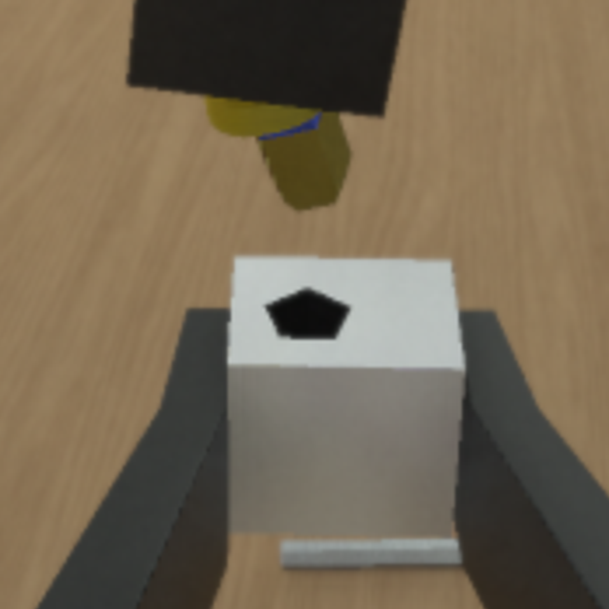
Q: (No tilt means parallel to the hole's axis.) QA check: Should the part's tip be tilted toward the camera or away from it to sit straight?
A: The tip should be tilted 10° toward the camera.
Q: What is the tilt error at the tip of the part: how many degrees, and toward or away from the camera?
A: 10° away from the camera
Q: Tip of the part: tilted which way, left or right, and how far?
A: 16° to the right
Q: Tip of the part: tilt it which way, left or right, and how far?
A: 16° to the left
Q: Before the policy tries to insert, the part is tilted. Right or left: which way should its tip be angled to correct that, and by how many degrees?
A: Left, 16 degrees
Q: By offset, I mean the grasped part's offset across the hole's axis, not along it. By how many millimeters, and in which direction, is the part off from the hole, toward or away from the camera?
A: 12.2 mm toward the camera
